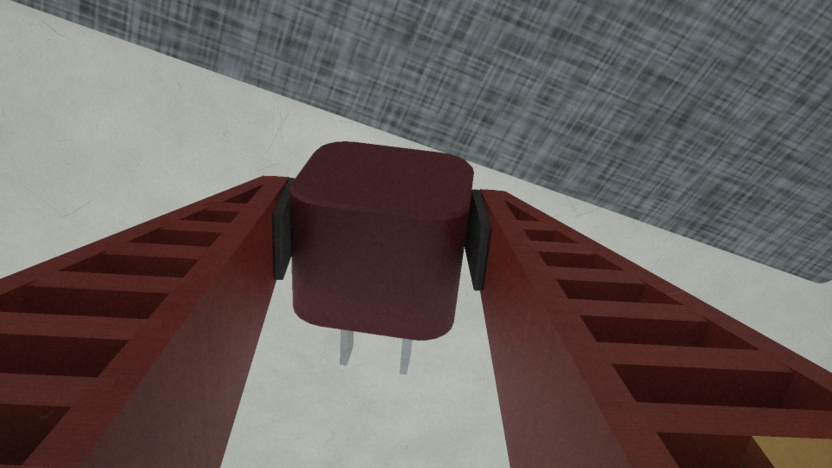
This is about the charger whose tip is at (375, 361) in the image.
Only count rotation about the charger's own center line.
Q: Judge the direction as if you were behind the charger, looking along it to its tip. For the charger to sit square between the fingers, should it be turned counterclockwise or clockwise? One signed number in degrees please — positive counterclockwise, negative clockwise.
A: 8
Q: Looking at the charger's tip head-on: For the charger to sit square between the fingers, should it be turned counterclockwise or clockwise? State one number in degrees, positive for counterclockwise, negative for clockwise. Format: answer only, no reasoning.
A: -8
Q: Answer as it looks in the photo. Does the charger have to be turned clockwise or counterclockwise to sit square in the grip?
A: counterclockwise
